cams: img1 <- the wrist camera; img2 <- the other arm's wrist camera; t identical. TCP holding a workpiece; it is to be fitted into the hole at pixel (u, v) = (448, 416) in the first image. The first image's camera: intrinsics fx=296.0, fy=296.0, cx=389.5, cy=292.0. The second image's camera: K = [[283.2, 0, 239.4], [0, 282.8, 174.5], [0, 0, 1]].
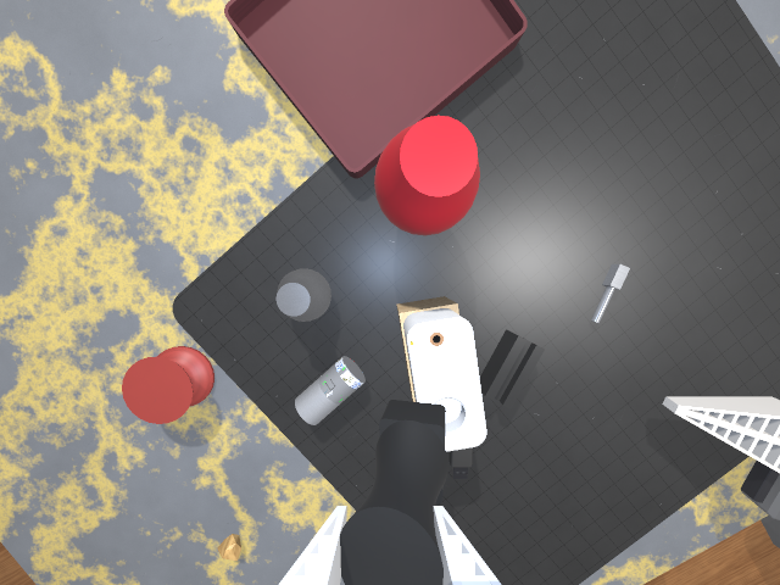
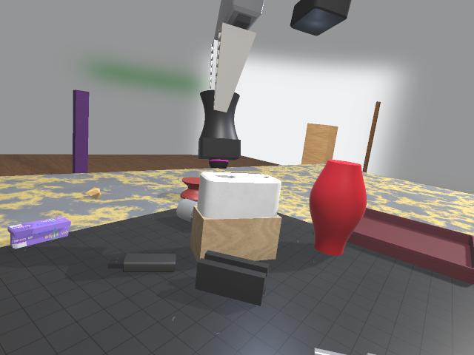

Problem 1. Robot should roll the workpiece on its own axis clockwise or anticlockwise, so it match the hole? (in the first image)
anticlockwise

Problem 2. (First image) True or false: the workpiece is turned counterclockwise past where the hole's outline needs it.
False

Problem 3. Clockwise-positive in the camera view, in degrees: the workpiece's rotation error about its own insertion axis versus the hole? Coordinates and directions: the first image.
9°

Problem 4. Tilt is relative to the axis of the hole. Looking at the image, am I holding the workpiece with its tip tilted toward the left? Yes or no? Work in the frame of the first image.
No

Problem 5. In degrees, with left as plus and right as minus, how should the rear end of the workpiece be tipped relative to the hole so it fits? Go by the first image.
-14°

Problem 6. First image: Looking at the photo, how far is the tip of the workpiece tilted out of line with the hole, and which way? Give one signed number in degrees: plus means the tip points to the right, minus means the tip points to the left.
14°

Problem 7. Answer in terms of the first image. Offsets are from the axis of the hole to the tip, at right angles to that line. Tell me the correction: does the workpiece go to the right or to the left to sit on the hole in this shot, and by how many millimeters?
To the right, 17.4 millimeters
